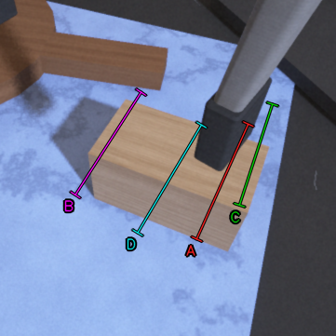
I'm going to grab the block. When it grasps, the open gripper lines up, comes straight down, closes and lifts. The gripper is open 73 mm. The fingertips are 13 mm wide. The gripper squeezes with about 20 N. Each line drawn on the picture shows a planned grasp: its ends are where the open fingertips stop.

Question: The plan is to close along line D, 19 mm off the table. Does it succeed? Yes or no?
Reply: Yes
